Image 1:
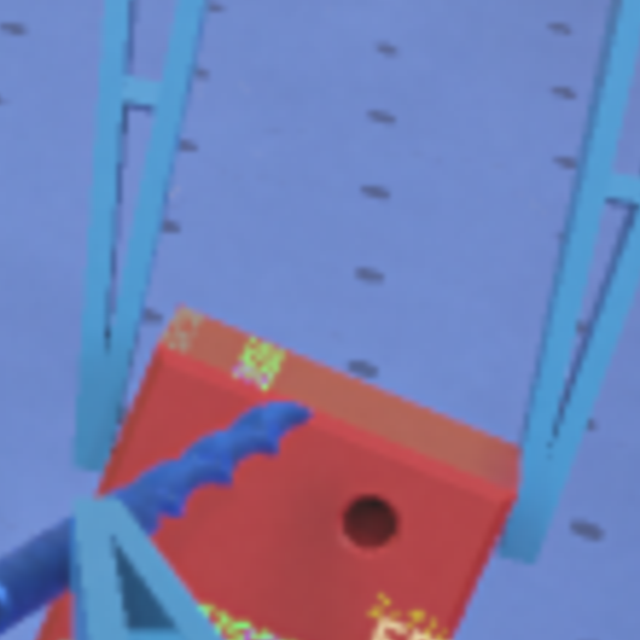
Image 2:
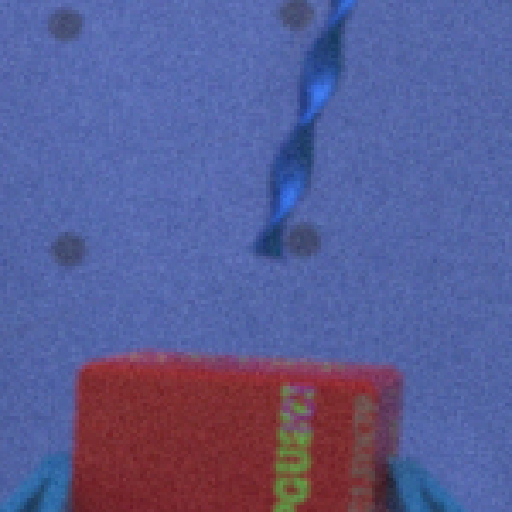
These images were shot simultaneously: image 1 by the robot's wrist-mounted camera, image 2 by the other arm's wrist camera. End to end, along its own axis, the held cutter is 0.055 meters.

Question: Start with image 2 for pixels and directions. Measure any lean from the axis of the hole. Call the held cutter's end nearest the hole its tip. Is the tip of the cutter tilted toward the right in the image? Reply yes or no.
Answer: no
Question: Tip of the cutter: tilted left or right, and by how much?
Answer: Left by 13°
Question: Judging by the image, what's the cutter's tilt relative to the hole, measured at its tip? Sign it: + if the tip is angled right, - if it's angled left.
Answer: -13°
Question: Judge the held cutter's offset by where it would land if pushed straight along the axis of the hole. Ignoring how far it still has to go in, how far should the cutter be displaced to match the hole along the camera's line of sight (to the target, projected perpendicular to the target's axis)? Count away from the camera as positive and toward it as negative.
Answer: +9 mm
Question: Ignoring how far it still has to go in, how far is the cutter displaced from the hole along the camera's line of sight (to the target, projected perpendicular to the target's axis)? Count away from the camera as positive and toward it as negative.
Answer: -9 mm
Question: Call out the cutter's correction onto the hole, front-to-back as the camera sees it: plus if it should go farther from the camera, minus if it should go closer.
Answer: +9 mm
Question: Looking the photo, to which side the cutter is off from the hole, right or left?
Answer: Right
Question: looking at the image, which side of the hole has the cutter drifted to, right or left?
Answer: right
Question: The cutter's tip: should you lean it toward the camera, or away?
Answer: away
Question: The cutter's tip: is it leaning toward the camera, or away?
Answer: toward
